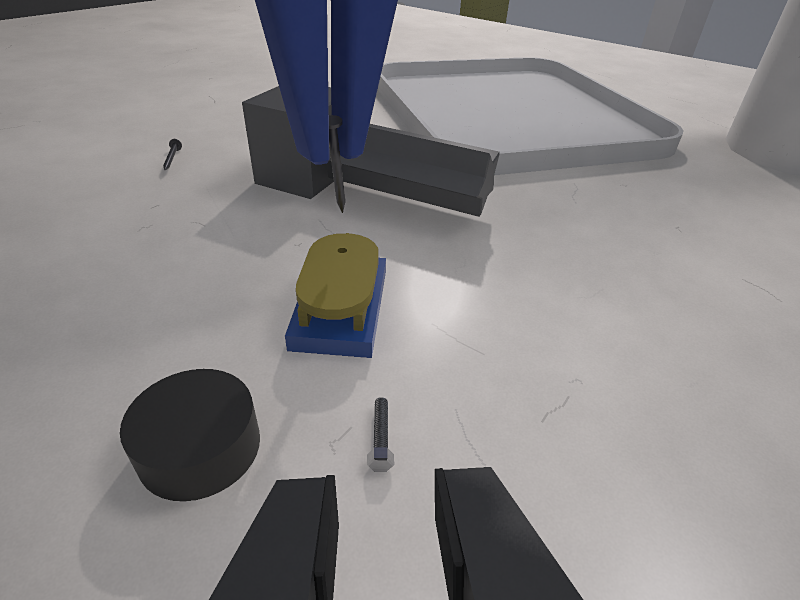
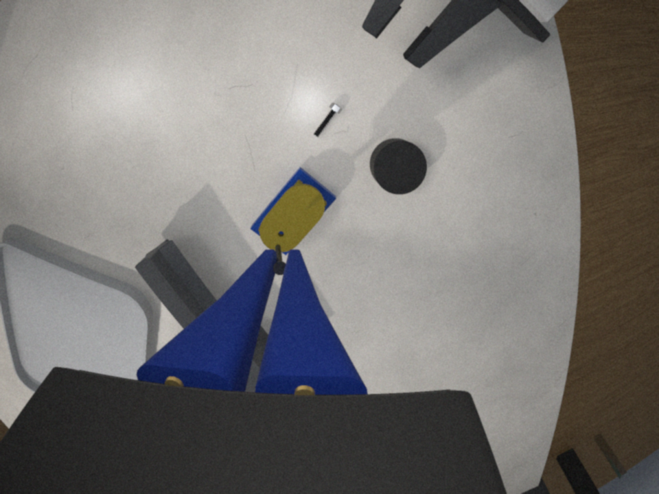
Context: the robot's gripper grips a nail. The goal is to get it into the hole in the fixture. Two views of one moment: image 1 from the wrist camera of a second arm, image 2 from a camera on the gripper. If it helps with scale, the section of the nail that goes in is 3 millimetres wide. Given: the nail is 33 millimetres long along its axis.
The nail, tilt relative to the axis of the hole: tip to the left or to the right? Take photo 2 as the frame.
Left

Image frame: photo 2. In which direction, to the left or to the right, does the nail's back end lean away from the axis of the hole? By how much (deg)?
Right, 6°

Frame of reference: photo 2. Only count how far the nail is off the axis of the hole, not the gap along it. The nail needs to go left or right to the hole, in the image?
Right

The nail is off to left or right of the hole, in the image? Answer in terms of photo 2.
Left

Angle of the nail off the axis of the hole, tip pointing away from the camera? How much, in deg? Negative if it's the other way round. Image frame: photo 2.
4
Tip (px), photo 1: (342, 212)
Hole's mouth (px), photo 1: (342, 250)
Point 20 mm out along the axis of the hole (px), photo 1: (340, 200)
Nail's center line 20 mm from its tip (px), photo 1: (335, 159)
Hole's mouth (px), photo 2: (281, 234)
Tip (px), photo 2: (277, 244)
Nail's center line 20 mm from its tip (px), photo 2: (279, 258)
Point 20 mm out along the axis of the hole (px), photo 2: (278, 247)
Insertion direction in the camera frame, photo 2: [-0.06, -0.39, 0.92]
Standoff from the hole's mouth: 15.0 mm
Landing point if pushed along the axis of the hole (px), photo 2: (279, 234)
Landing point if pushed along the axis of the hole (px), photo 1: (343, 249)
